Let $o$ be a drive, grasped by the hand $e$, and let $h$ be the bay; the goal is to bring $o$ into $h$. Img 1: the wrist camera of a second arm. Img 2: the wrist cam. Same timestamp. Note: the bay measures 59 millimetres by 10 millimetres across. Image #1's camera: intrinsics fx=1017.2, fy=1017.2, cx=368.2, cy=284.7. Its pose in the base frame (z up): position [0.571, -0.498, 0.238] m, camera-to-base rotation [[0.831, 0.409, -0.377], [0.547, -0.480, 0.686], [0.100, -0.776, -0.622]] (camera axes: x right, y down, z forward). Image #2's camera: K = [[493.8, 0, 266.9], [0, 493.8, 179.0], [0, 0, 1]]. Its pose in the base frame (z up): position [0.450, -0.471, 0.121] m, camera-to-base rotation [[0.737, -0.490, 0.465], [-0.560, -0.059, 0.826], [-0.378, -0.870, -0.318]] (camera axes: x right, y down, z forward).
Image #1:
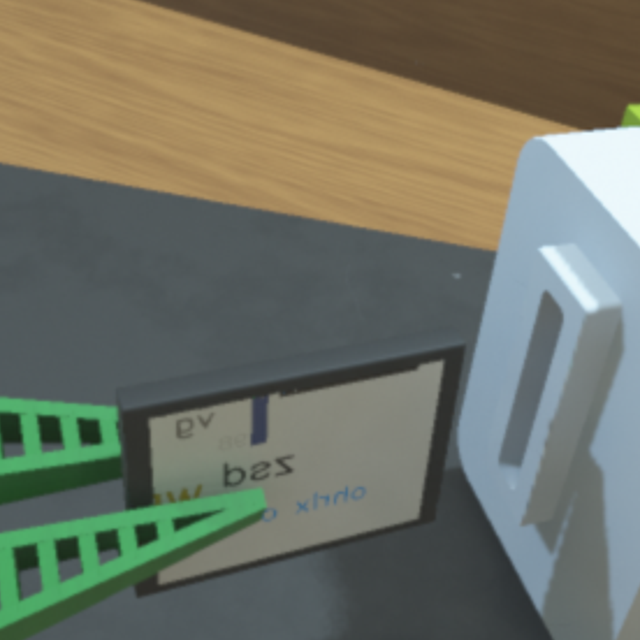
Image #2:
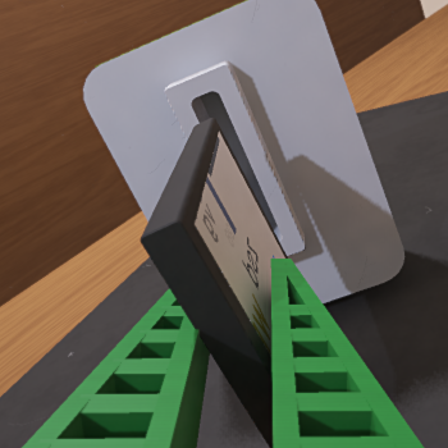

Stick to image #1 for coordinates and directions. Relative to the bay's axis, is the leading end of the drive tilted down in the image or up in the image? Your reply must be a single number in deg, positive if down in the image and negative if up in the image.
-1.5
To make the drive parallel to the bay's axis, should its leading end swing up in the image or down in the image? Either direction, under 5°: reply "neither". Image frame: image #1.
neither
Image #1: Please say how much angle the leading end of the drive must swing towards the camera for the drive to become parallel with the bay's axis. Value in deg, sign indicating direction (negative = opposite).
1.4
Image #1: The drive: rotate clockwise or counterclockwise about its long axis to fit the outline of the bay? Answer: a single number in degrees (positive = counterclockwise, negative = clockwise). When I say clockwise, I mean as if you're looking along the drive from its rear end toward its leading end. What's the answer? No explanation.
-3.2
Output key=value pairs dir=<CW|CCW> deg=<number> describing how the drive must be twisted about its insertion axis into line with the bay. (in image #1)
dir=CW deg=3.2
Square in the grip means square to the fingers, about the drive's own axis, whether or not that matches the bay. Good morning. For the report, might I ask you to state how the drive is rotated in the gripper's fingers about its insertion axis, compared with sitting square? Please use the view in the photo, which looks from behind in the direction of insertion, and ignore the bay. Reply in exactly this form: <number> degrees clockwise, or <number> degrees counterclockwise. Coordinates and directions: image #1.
24.8 degrees counterclockwise
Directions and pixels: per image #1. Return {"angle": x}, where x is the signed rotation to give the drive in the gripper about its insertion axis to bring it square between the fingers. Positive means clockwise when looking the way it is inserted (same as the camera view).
{"angle": 24.8}
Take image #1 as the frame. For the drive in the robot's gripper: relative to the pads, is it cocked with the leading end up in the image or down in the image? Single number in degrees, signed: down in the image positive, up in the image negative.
-1.8
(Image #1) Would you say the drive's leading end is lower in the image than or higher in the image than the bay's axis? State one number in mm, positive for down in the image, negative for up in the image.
3.9
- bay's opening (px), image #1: (528, 395)
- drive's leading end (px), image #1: (443, 429)
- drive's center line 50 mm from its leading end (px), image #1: (230, 477)
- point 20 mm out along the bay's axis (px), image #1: (450, 410)
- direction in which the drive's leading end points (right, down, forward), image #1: [0.93, -0.15, 0.34]
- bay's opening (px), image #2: (239, 174)
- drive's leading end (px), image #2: (247, 203)
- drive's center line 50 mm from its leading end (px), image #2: (245, 295)
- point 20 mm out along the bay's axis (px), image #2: (235, 196)
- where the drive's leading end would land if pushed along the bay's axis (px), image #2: (249, 178)
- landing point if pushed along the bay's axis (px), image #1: (531, 412)
